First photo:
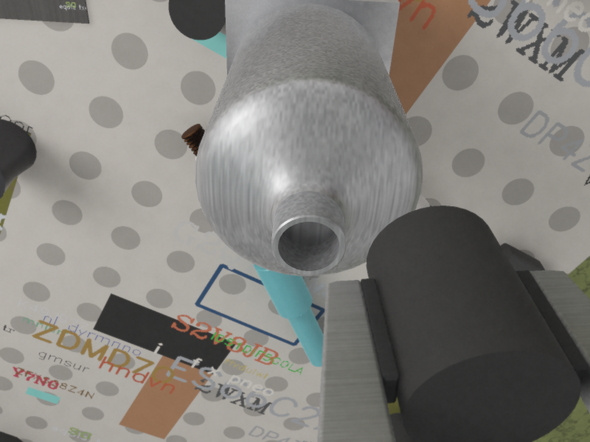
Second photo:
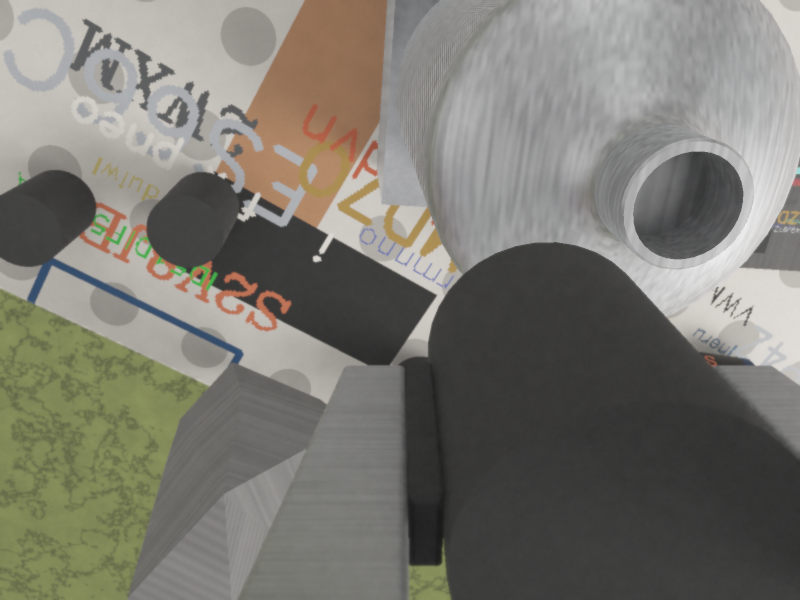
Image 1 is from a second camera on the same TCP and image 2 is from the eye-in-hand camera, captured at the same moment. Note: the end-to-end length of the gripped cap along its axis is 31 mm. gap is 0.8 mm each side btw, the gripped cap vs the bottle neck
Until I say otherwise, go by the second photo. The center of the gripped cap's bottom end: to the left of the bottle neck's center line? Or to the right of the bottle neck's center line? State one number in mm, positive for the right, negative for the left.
-22.0

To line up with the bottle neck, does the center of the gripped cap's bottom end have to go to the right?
Yes

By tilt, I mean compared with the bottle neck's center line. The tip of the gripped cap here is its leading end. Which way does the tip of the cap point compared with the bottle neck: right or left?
Right

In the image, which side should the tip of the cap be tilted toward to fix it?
Left

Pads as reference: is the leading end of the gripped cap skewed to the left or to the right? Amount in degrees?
0 degrees

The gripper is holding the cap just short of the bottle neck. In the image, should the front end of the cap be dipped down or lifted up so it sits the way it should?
up

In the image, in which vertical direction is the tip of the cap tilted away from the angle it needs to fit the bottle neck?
Down

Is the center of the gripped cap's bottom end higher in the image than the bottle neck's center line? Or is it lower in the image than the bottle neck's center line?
Lower

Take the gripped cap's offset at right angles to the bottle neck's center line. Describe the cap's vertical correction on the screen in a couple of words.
Move it up

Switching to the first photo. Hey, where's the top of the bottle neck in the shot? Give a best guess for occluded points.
x=308, y=247

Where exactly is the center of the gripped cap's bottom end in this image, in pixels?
x=429, y=257

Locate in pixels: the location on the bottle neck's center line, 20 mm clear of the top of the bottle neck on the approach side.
x=309, y=310

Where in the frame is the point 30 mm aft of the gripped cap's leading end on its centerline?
x=487, y=400

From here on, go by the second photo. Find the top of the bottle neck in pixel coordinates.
x=688, y=207

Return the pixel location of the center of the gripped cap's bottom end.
x=538, y=347

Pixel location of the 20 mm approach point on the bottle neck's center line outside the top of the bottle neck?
x=779, y=263

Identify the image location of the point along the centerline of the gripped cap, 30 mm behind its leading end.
x=625, y=549

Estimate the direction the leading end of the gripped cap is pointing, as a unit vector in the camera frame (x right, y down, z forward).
[0.00, -0.37, 0.93]

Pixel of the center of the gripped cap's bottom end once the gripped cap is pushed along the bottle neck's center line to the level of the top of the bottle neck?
x=506, y=286

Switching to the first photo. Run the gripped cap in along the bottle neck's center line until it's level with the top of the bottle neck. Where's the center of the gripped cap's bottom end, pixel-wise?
x=413, y=207
